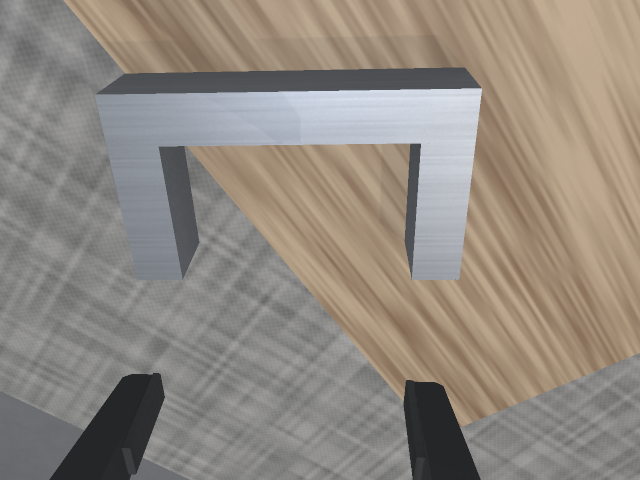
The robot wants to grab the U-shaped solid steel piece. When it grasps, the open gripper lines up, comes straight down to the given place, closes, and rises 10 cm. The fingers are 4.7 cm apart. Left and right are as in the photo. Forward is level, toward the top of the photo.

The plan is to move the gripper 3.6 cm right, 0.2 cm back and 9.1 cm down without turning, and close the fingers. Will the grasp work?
Yes
